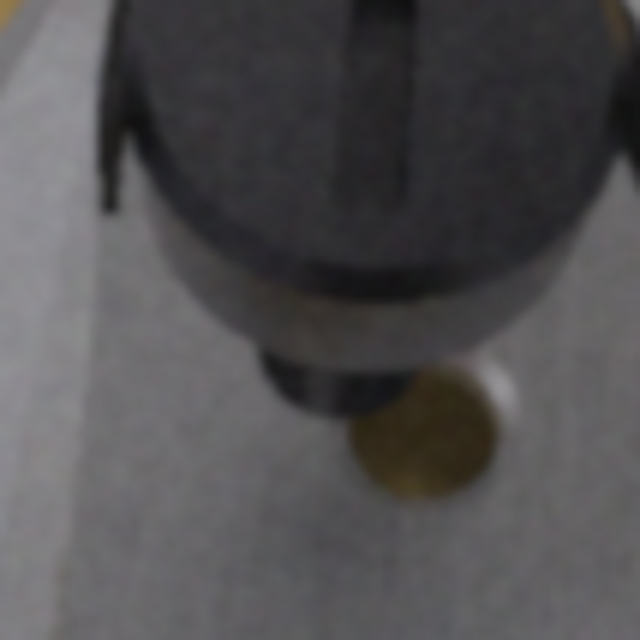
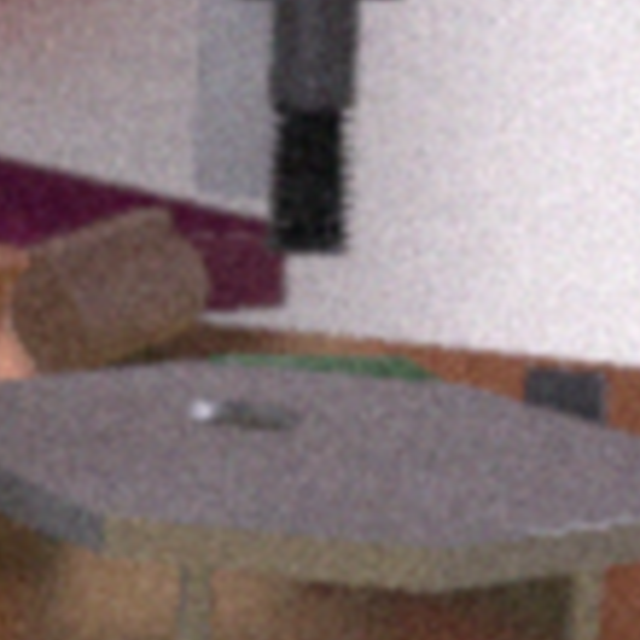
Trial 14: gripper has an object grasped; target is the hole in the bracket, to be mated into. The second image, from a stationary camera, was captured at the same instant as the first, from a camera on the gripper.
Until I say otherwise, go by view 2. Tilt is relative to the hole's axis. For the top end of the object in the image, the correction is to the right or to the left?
right
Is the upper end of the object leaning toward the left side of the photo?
Yes
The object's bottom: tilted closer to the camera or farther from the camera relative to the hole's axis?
Closer
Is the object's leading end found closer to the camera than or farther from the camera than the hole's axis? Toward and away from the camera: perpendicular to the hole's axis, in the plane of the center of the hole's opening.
Farther
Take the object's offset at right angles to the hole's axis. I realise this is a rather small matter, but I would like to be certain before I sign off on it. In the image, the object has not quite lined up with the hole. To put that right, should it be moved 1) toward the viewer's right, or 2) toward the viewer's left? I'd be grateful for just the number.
2
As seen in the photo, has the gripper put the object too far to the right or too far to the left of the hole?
It has put it too far to the right.
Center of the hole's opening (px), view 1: (426, 423)
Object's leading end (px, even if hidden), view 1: (341, 343)
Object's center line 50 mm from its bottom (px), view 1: (371, 119)
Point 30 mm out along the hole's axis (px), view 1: (453, 326)
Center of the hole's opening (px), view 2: (245, 415)
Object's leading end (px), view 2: (307, 251)
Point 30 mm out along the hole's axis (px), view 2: (255, 247)
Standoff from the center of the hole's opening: 29.1 mm
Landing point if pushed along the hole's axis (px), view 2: (297, 413)
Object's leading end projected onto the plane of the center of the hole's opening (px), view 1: (331, 434)
